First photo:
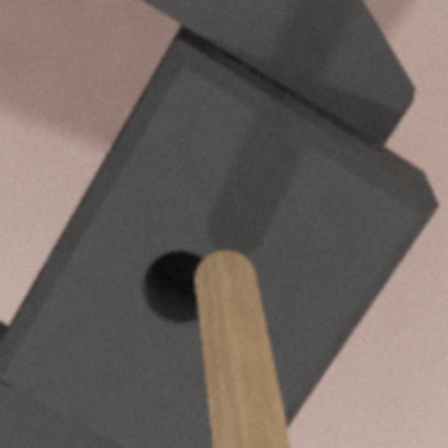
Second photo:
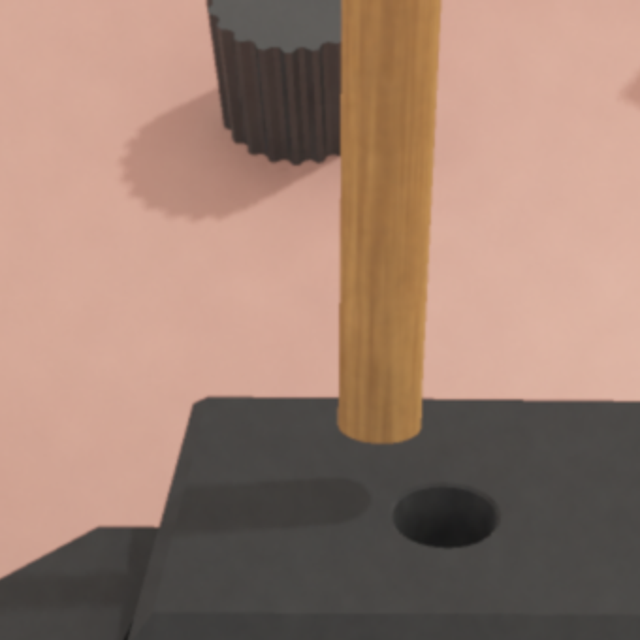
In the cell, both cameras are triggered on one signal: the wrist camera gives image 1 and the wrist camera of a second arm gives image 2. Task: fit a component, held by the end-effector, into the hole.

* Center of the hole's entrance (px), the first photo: (180, 287)
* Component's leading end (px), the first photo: (225, 279)
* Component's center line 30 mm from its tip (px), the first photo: (245, 403)
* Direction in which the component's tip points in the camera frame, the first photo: [-0.09, -0.51, 0.86]
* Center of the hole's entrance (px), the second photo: (445, 514)
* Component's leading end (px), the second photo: (379, 424)
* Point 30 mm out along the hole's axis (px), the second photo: (461, 123)
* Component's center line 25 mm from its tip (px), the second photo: (389, 78)
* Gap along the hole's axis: 6.3 mm
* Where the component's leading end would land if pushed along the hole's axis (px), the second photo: (379, 492)
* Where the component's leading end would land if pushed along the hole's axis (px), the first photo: (226, 262)
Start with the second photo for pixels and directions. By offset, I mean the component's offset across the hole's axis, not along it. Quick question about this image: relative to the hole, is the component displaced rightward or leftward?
It's displaced leftward.
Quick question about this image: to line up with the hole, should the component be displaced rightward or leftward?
It should be displaced rightward.
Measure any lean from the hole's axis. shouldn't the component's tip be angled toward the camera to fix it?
no
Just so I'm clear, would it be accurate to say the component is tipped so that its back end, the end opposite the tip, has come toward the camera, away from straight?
No
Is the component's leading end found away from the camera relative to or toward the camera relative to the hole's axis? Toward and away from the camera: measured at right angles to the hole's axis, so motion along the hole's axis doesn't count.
Away
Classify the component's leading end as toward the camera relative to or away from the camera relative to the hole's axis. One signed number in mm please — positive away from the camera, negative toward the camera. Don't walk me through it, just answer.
2.7
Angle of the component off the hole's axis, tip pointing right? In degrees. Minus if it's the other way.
-1.3
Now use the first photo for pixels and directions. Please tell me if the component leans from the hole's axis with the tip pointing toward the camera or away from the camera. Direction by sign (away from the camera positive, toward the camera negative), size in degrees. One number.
-3.7
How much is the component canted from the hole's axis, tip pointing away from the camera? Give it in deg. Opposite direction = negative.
-3.7
